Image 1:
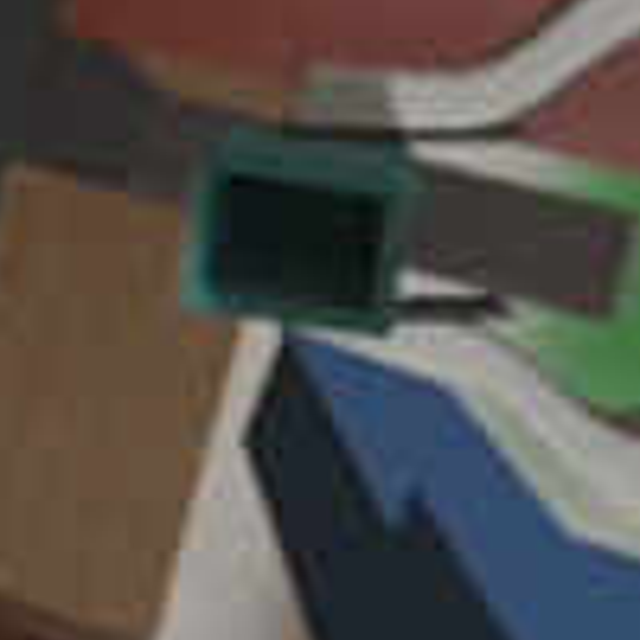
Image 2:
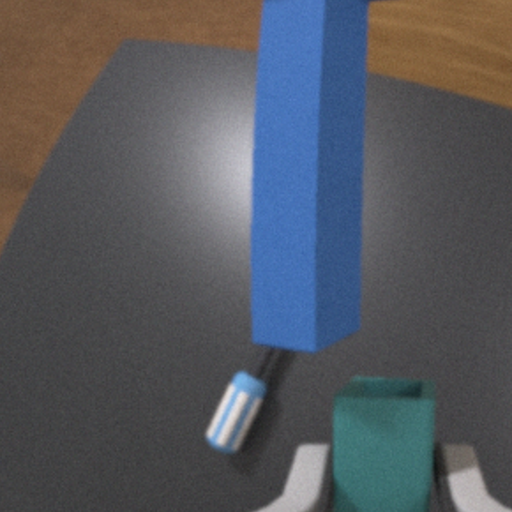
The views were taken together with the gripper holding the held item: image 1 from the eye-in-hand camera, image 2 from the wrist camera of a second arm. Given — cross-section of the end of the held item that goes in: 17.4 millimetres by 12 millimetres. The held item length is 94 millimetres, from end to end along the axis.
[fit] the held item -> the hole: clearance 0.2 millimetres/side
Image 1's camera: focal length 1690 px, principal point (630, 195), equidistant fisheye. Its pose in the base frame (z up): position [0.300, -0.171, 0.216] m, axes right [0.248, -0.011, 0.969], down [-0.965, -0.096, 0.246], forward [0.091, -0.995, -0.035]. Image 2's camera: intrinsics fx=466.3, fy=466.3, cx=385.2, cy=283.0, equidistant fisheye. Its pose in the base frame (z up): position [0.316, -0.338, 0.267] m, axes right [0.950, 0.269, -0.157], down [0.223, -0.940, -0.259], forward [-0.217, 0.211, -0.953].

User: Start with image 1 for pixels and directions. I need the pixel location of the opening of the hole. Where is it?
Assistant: (294, 242)

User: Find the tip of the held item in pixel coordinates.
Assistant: (344, 409)

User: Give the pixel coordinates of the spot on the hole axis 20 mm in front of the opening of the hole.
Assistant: (282, 284)

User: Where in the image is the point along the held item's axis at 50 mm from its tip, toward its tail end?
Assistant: (459, 614)

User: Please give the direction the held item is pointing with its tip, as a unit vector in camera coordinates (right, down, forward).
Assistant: [-0.32, -0.17, 0.93]

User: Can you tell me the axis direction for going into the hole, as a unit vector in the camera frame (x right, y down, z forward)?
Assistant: [-0.14, -0.16, 0.98]

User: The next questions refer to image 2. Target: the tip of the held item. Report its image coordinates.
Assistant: (309, 338)

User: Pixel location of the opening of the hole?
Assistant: (389, 387)

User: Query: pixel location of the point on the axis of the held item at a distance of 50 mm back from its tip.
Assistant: (315, 55)

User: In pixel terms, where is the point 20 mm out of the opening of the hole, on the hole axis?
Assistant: (392, 282)

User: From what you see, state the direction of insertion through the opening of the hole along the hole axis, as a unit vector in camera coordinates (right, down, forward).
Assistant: [-0.02, 1.00, -0.05]

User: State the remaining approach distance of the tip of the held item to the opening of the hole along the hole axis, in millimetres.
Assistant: 9.4 mm

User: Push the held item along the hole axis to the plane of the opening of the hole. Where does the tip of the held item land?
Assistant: (308, 390)

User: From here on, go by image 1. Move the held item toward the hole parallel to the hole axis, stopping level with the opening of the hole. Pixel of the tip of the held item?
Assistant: (346, 383)

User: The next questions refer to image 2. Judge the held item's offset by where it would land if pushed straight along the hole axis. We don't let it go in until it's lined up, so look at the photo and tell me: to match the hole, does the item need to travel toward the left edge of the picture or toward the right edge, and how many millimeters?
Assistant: Toward the right edge, 14.8 mm

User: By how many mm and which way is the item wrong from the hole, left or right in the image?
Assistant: 14.8 mm left

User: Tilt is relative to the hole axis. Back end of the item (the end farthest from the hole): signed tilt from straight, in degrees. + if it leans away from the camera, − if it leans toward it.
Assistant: -10°

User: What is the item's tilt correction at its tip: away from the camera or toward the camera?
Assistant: The tip needs 10° toward the camera.

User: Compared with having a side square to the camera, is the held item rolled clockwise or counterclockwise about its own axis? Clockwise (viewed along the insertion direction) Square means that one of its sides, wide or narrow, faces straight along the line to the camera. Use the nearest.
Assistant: Clockwise

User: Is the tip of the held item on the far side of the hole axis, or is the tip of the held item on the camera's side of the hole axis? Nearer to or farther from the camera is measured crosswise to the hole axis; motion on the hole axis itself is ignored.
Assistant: Camera's side

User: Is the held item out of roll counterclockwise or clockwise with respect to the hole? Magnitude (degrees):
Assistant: Clockwise, 14 degrees

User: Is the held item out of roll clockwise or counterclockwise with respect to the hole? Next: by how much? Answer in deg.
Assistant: Clockwise, 14 degrees

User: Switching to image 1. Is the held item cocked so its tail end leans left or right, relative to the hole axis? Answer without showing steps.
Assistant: Right

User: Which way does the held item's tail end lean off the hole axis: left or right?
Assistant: Right
